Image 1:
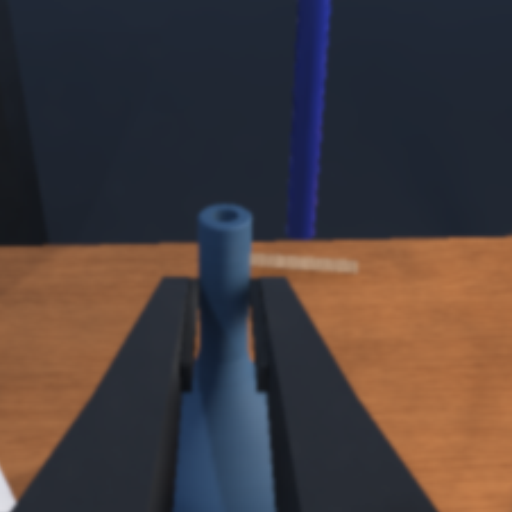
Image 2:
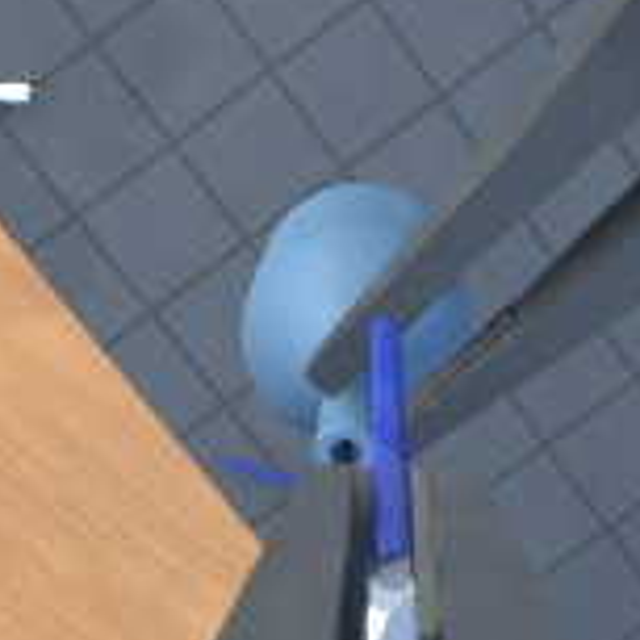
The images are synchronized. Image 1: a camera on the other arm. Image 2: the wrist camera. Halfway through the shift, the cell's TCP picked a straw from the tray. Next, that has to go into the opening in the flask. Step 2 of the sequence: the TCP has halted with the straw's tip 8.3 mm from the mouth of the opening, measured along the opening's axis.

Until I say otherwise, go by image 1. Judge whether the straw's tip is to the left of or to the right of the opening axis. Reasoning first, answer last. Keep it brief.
Tip at (300, 233), opening at (225, 215)
Gap along the axis ≈ 8.3 mm
Pushed straight in, it lands at (296, 279)
Its miss has a component of 73.6 px to the right
Scale that way ≈ 5.81 px/mm
Offset = 73.6 / 5.81 = 12.7 mm
Final answer: right
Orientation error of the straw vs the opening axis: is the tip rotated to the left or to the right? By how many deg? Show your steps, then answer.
Tip at (300, 233)
30 mm back along its center line: (312, 35)
If it were straight, that would be at (314, 35)
The difference has a component of 2.7 px to the left
At about 7.62 px/mm, that's 2.7 / 7.62 = 0.4 mm
Its rear end leans asin(0.4 / 30) = 1° that way, so its tip points to the right
Final answer: right, 1°
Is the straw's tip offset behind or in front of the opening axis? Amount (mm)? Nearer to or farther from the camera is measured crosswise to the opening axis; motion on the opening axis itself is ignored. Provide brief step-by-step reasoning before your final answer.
Image 1: tip at (300, 233), opening at (225, 215)
Image 2: tip at (386, 328), opening at (345, 454)
Let g be the gap along the axis, d the offset away from image 1's camera, and s the offset to the right in image 1
s ≈ 12.7 mm
In image 1 it looks -2.6 mm out along the axis: 0.89 g + 0.46 d - 0.03 s = -2.6
In image 2 it looks 4.3 mm across the axis (right is positive): -0.66 d - 0.75 s = 4.3
Solving: g = 8.3 mm, d = -20.9 mm
Final answer: in front, 20.9 mm
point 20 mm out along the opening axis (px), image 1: (226, 112)
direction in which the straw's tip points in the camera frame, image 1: [0.00, 0.87, 0.48]
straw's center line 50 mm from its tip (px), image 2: (390, 467)
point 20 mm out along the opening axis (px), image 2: (340, 509)
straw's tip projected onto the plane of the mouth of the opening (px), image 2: (386, 312)
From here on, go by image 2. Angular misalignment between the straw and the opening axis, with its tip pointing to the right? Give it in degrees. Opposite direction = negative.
-1
